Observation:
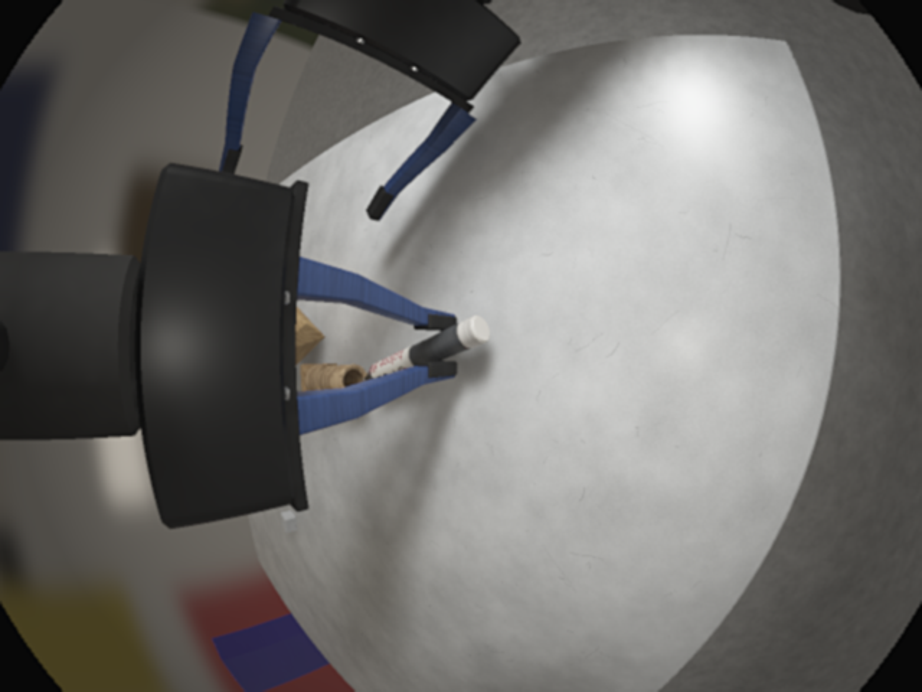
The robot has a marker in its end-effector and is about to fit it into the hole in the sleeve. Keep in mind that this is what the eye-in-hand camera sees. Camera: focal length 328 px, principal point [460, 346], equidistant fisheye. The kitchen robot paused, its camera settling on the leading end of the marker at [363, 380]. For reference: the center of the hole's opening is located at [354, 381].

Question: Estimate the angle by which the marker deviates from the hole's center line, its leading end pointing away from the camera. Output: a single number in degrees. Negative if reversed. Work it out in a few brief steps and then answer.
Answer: Leading end at [363, 380]
50 mm back along its center line: [405, 362]
If it were straight, that would be at [407, 380]
The difference has a component of 1.3 px toward the camera
At about 1.21 px/mm, that's 1.3 / 1.21 = 1.1 mm
Its tail end leans asin(1.1 / 50) = 1° that way, so its leading end points away from the camera
So: 1
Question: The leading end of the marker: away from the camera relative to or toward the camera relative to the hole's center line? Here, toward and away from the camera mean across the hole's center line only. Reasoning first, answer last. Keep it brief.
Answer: Leading end at [363, 380], hole at [354, 381]
Gap along the axis ≈ 6.7 mm
Pushed straight in, it lands at [358, 380]
Its miss has a component of 3.9 px away from the camera
Scale that way ≈ 1.11 px/mm
Offset = 3.9 / 1.11 = 3.5 mm
So: Away
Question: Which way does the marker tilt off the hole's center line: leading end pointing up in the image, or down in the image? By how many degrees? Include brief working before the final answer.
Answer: Leading end at [363, 380]
50 mm back along its center line: [405, 362]
If it were straight, that would be at [407, 380]
The difference has a component of 18.4 px up in the image
At about 1.6 px/mm, that's 18.4 / 1.6 = 11.5 mm
Its tail end leans asin(11.5 / 50) = 13° that way, so its leading end points down in the image
So: Down, 13 deg
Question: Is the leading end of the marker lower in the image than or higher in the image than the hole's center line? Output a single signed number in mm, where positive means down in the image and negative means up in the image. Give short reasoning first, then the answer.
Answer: Leading end at [363, 380], hole at [354, 381]
Gap along the axis ≈ 6.7 mm
Pushed straight in, it lands at [358, 380]
Its miss has a component of 1.0 px up in the image
Scale that way ≈ 1.33 px/mm
Offset = 1.0 / 1.33 = 0.8 mm
So: -0.8
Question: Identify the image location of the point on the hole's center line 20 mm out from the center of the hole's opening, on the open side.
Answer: [369, 381]
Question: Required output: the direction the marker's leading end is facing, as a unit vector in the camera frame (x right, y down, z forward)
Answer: [-0.73, 0.31, 0.61]
